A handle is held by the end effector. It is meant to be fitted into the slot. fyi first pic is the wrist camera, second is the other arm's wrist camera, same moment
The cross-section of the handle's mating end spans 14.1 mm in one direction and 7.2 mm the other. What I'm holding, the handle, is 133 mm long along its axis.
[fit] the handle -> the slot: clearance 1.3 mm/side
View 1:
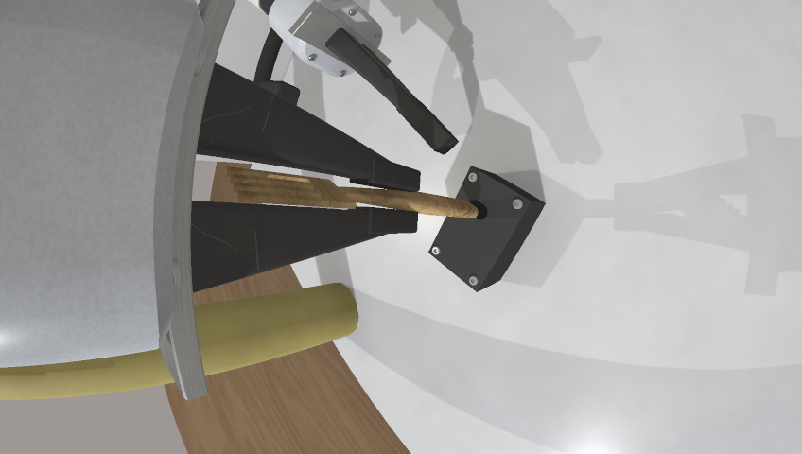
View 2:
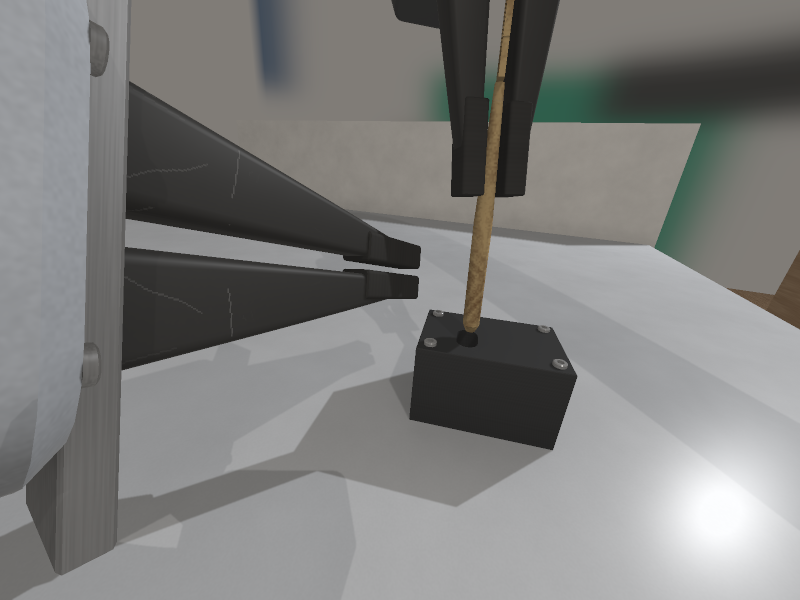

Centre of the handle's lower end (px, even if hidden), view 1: (471, 209)
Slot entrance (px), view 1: (475, 209)
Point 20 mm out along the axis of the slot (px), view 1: (459, 208)
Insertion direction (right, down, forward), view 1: [0.66, -0.03, 0.75]
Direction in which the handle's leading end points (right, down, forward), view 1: [0.65, 0.01, 0.76]
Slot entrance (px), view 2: (467, 338)
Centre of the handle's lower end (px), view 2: (470, 328)
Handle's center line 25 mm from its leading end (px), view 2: (476, 276)
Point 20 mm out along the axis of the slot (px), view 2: (473, 298)
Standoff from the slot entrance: 5.6 mm
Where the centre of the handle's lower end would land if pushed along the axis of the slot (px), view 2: (468, 338)
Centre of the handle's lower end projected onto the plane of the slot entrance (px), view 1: (475, 209)
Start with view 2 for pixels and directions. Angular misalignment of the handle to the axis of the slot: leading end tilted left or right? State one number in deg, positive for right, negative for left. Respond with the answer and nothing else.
+2
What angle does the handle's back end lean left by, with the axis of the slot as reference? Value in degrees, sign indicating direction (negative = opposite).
+2
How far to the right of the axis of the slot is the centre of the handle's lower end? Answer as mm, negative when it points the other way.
+0.6
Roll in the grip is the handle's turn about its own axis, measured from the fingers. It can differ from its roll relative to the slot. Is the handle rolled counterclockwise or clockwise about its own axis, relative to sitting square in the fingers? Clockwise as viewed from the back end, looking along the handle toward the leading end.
Clockwise
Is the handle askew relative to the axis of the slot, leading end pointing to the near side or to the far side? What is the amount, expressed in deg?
1° to the far side
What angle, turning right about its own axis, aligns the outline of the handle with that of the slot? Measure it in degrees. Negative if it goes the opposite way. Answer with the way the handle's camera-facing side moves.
0
